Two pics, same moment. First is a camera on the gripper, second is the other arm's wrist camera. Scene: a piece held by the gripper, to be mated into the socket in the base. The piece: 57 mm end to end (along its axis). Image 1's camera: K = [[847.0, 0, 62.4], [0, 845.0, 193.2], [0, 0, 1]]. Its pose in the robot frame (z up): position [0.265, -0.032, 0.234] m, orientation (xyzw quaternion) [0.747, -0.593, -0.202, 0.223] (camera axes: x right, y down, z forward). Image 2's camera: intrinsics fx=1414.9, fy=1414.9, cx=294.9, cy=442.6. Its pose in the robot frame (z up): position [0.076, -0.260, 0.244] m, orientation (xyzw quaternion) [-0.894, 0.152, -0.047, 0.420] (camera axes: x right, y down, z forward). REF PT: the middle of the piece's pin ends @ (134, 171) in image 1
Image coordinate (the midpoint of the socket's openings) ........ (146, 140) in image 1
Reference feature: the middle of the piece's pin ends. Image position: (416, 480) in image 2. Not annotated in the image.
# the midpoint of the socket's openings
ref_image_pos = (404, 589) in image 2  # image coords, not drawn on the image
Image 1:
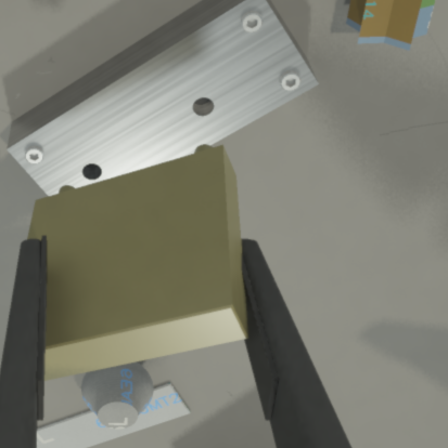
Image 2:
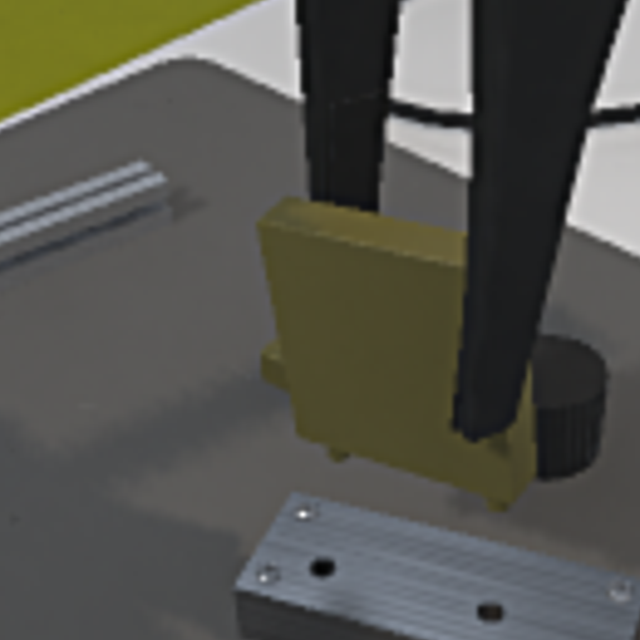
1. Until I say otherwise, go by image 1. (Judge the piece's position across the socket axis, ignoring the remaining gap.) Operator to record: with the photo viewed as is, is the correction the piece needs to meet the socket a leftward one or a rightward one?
Rightward
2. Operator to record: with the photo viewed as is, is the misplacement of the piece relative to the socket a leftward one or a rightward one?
Leftward
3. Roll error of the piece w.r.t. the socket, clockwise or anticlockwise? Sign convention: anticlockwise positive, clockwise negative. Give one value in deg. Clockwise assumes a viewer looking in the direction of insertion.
-11
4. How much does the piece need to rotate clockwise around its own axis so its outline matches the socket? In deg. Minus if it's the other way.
-11
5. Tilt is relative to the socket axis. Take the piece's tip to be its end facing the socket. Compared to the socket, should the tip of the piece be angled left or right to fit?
Left.
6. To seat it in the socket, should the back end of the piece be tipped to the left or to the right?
right
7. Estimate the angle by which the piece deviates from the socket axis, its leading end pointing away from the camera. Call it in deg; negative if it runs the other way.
-4
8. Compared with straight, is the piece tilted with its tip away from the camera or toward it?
It's tilted with its tip toward the camera.
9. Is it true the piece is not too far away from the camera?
Yes
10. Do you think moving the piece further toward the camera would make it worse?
Yes
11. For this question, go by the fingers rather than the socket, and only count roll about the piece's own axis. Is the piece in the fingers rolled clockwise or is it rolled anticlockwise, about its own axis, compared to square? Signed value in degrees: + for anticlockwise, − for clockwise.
25
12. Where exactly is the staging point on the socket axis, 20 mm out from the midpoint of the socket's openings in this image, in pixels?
(149, 181)
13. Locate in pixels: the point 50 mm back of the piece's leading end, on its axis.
(122, 323)
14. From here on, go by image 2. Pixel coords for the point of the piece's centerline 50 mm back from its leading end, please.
(388, 263)
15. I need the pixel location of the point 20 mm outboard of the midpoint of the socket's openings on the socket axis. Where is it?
(405, 517)
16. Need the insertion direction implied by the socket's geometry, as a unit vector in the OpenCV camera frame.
[0.04, 0.76, 0.64]
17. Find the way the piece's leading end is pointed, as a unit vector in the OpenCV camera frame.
[0.15, 0.77, 0.62]
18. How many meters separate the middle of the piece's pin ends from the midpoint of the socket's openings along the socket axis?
0.024 m
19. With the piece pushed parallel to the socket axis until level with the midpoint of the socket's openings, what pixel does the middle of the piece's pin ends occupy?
(415, 567)
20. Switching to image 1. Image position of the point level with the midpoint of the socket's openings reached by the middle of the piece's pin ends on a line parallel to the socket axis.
(131, 122)
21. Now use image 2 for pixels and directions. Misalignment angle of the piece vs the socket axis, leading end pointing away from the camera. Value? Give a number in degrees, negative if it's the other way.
-1
